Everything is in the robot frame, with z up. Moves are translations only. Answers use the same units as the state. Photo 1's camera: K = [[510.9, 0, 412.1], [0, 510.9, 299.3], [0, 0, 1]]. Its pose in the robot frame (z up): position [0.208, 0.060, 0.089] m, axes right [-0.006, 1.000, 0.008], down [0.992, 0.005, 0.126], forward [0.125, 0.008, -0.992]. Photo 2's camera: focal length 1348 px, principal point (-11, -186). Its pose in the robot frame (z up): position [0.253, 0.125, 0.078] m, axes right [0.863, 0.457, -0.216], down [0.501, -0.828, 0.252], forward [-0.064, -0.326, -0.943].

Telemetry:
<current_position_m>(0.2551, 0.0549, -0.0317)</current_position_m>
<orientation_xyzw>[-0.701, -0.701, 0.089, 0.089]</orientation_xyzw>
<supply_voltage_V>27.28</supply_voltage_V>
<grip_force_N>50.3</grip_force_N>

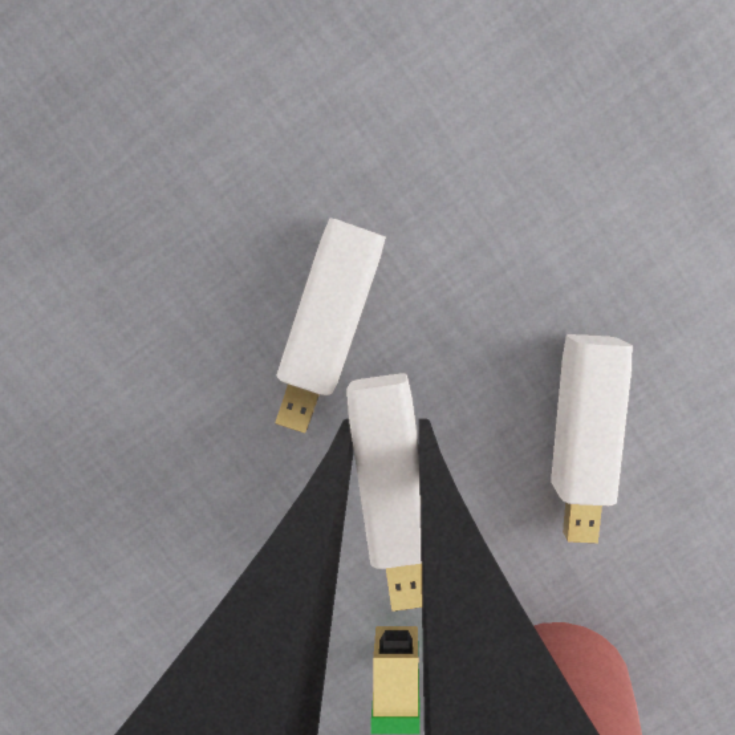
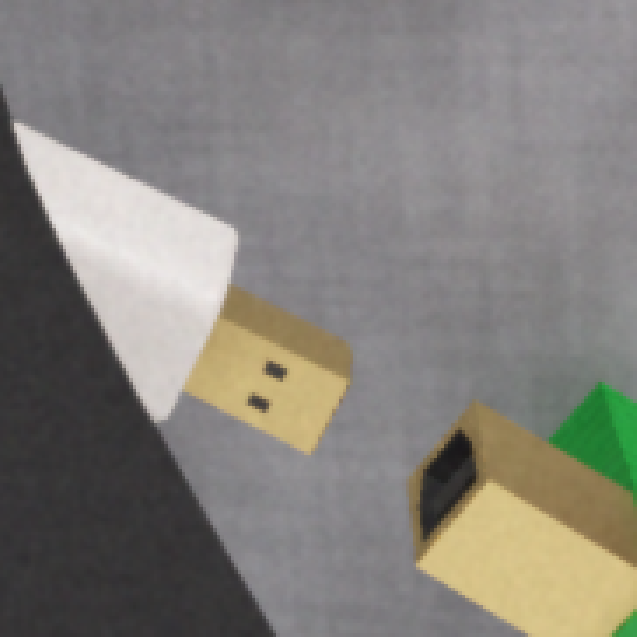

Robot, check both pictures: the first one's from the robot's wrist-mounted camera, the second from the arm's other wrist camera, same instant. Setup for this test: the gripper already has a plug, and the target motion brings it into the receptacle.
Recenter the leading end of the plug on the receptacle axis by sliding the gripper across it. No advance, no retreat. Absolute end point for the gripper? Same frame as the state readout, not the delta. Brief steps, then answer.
Now at (0.2551, 0.0549, -0.0317)
Move by (0.0000, -0.0031, -0.0021)
x: 0.2551 + 0.0000 = 0.2551
y: 0.0549 - 0.0031 = 0.0518
z: -0.0317 - 0.0021 = -0.0338
Final answer: (0.2551, 0.0518, -0.0338)
